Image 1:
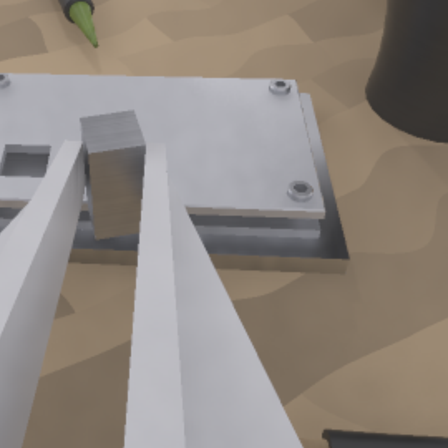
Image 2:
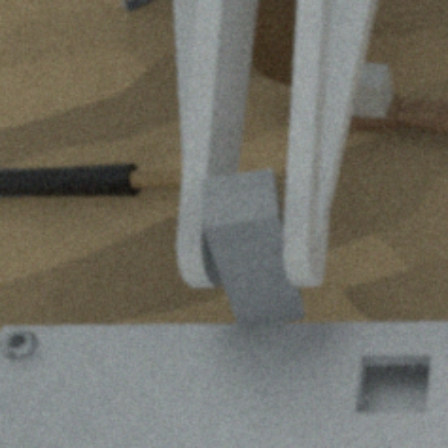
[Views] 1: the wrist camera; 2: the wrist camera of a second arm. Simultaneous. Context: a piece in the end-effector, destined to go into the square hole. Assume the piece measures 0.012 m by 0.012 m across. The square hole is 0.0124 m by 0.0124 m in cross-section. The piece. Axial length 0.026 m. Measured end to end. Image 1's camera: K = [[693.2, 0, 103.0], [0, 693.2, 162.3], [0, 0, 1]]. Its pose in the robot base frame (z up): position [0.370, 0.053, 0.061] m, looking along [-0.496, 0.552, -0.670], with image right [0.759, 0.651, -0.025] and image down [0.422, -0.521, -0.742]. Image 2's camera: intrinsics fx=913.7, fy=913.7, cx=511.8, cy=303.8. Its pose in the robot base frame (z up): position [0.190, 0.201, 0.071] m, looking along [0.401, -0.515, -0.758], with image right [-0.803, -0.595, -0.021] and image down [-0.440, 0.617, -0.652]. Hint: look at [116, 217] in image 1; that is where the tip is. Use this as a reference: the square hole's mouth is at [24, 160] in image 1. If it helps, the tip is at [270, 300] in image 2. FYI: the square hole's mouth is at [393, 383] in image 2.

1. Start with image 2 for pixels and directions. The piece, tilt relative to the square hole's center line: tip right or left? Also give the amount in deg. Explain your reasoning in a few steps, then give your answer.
Tip at [270, 300]
20 mm back along its center line: [247, 224]
If it were straight, that would be at [244, 224]
The difference has a component of 2.4 px right
At about 5.98 px/mm, that's 2.4 / 5.98 = 0.4 mm
Its back end leans asin(0.4 / 20) = 1° that way, so its tip points left
Final answer: left, 1 degree
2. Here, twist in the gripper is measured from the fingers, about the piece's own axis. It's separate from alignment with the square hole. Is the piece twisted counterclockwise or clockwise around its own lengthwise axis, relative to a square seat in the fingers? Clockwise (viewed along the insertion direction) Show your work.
Across its tip, its midline runs from [238, 306] to [302, 295]
Square in the fingers, that would run from [238, 300] to [302, 300]
So it's rolled about 14° counterclockwise
Final answer: counterclockwise
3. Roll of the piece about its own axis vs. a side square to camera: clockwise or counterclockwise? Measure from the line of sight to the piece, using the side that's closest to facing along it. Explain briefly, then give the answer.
Across its tip, its midline runs from [238, 306] to [302, 295]
Square to the camera, that would run from [238, 309] to [301, 291]
So it's rolled about 8° clockwise
Final answer: clockwise
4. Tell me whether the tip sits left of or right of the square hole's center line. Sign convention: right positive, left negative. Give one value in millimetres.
-17.2
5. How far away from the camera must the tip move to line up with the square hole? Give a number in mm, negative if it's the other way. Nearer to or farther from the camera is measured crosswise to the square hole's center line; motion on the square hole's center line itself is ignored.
-26.5
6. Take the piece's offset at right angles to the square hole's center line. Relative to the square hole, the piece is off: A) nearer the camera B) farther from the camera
B
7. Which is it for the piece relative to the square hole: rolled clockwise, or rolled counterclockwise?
counterclockwise
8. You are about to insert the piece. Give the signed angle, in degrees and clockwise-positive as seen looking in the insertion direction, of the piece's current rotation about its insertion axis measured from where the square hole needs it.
-14°
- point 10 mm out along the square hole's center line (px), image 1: [20, 130]
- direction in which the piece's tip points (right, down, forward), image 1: [0.05, 0.74, 0.67]
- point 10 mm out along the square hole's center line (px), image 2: [386, 348]
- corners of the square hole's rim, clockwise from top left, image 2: [362, 355], [431, 355], [426, 412], [354, 413]
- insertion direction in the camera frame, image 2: [0.02, 0.65, 0.76]
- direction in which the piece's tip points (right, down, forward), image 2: [0.00, 0.65, 0.76]
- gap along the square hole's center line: 0.3 mm
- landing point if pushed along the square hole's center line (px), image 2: [270, 301]
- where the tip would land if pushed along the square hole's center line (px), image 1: [116, 218]
